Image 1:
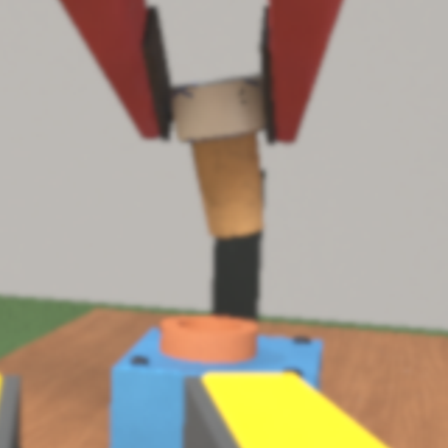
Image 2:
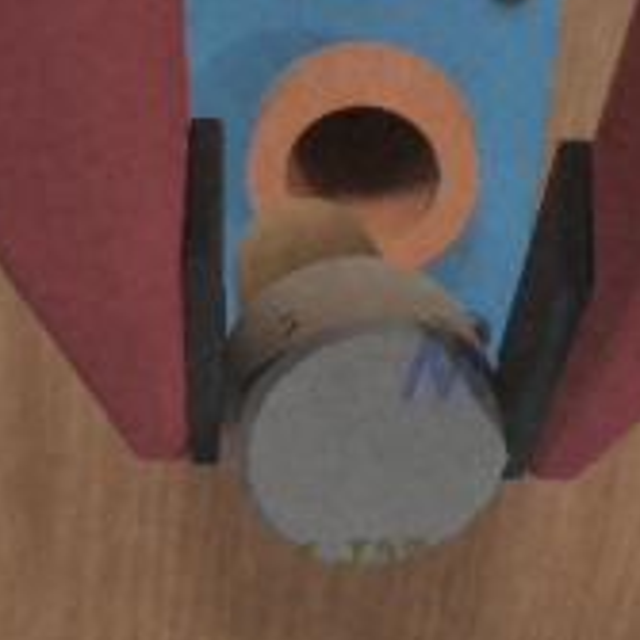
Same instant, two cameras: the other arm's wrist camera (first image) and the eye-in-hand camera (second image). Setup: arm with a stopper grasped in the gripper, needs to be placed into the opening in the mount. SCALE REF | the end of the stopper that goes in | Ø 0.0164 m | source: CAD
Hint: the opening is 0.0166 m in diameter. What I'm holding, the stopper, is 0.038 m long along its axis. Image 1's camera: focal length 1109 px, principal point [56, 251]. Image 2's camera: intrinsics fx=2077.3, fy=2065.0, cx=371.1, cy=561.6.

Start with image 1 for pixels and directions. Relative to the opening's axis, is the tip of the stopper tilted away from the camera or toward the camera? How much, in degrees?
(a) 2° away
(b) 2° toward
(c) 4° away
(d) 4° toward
c

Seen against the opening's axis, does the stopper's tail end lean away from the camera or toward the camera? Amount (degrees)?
toward, 4°

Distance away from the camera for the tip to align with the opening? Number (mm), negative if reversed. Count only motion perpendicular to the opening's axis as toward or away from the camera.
+3.1

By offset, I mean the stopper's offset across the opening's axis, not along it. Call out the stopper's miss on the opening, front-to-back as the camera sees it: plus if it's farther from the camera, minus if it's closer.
-3.1 mm
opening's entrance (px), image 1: [209, 324]
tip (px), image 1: [236, 230]
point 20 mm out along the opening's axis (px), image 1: [212, 247]
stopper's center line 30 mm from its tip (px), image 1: [220, 112]
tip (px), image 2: [302, 264]
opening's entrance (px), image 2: [362, 177]
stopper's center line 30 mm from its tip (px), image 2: [358, 405]
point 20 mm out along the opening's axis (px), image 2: [364, 265]
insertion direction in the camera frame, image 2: [-0.01, -0.59, 0.81]
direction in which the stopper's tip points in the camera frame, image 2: [-0.19, -0.52, 0.84]
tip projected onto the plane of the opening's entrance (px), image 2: [305, 153]
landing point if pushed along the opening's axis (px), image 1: [232, 328]

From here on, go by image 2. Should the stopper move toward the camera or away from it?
away
